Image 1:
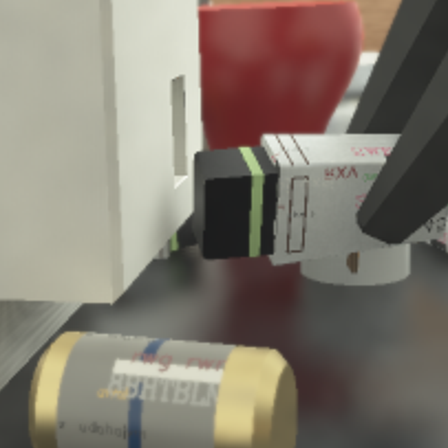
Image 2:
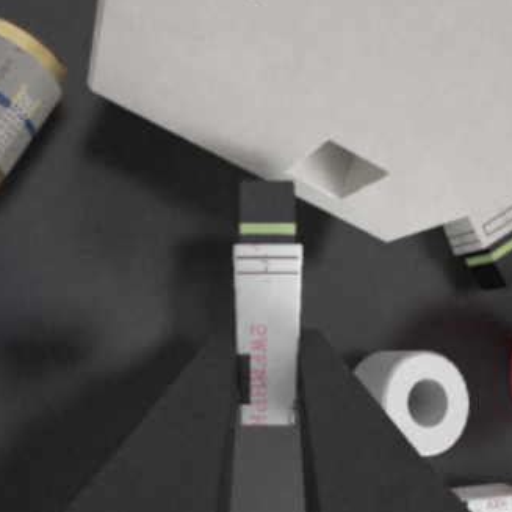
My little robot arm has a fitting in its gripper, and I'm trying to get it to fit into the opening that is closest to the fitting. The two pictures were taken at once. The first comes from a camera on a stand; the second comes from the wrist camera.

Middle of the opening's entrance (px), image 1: (179, 130)
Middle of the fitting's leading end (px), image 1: (198, 205)
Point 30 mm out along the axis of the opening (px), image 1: (330, 128)
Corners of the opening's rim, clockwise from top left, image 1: (171, 81), (184, 75), (187, 175), (174, 187)
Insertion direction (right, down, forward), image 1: [-0.96, 0.01, 0.29]
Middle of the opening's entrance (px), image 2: (334, 172)
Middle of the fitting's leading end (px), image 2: (267, 192)
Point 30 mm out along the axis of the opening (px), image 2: (284, 308)
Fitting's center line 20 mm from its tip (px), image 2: (267, 282)
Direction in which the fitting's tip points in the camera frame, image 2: [0.00, -0.99, 0.15]
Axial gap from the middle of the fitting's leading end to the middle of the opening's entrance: 4.9 mm
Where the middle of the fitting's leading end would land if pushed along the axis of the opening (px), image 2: (275, 173)
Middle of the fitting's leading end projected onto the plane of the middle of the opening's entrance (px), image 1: (174, 205)
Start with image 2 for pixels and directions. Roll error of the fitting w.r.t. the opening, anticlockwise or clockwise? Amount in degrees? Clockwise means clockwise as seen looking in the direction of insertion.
Anticlockwise, 20°
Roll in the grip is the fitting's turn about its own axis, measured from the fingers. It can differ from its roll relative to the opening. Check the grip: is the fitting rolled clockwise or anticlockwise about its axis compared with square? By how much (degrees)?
0°
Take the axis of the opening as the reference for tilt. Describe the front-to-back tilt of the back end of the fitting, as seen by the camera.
Leaning away from the camera
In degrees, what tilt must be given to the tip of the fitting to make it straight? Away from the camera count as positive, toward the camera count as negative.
+5°
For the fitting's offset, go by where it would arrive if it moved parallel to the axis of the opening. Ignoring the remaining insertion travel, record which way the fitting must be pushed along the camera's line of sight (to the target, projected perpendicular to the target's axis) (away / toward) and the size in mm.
Toward, 11.2 mm
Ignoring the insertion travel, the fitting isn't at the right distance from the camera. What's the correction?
Bring it closer to the camera.
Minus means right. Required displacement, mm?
-11.8 mm
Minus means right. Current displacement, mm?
11.8 mm
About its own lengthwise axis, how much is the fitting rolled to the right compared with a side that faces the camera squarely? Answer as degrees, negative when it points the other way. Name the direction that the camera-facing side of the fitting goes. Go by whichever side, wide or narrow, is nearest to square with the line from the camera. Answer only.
0
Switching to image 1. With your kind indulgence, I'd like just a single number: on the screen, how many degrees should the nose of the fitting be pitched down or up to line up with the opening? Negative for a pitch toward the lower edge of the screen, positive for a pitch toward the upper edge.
+5°
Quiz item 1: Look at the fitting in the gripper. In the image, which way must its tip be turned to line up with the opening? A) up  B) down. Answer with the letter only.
A
